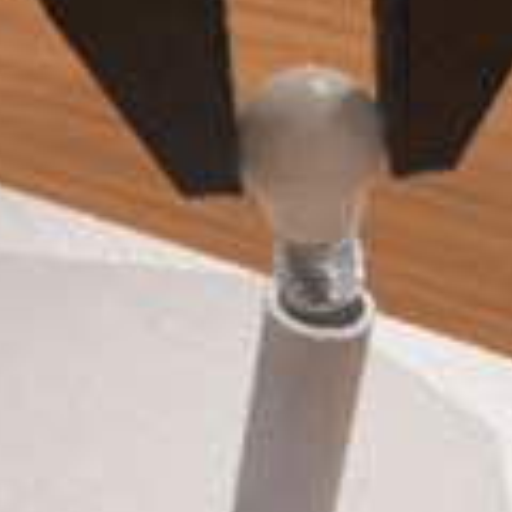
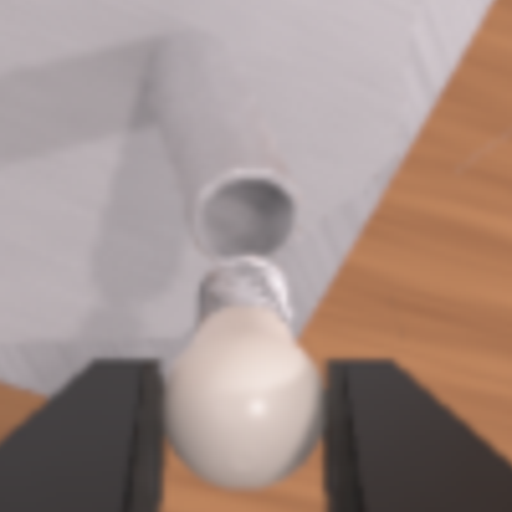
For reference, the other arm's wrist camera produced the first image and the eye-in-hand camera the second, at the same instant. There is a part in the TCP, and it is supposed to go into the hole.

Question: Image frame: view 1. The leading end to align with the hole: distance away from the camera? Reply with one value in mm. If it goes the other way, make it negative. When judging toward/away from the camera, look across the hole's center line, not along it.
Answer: 7
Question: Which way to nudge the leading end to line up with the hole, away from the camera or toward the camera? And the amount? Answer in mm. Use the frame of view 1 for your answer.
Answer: 7 mm away
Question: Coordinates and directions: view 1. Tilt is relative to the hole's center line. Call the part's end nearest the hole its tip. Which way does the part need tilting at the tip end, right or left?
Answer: Left
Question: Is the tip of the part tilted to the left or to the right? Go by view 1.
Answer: The tip is tilted to the right.
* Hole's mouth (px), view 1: [320, 302]
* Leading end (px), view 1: [318, 285]
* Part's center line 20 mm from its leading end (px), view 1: [311, 168]
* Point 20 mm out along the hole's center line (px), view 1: [341, 188]
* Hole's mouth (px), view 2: [248, 220]
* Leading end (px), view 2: [243, 292]
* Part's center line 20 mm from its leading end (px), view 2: [243, 385]
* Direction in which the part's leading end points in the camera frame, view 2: [0.00, -0.38, 0.93]
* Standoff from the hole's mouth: 8 mm
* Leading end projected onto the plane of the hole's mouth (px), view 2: [232, 261]
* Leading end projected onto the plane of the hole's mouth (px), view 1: [310, 329]
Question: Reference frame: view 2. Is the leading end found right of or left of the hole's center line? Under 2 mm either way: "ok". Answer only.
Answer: Left
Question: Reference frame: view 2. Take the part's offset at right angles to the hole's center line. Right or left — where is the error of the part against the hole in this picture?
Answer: Left
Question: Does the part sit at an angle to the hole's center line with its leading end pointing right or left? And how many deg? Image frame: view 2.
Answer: 10.5° right
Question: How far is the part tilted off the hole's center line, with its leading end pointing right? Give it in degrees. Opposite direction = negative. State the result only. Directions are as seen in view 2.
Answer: 10.5
